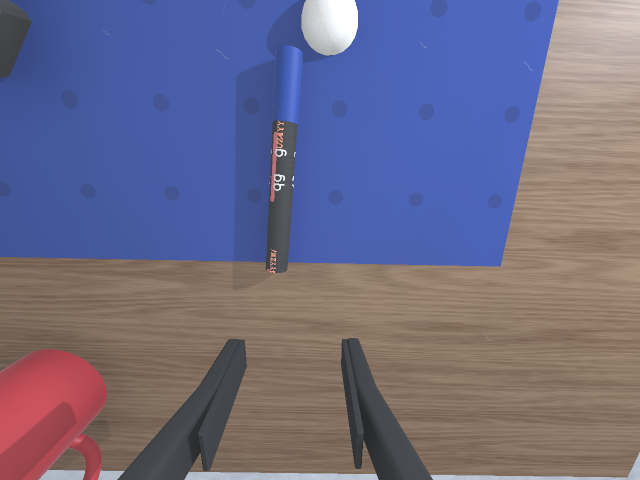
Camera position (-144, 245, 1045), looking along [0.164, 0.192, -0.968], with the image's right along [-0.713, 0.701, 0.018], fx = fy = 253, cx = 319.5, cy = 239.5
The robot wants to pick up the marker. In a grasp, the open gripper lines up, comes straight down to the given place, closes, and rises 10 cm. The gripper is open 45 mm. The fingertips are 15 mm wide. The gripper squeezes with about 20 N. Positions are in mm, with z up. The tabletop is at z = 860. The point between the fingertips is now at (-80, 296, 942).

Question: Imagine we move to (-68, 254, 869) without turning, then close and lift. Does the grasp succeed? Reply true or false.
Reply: false

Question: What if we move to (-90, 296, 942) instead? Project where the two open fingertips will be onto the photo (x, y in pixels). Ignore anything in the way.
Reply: (261, 339) and (357, 338)

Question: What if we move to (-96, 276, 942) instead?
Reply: (235, 302) and (336, 302)
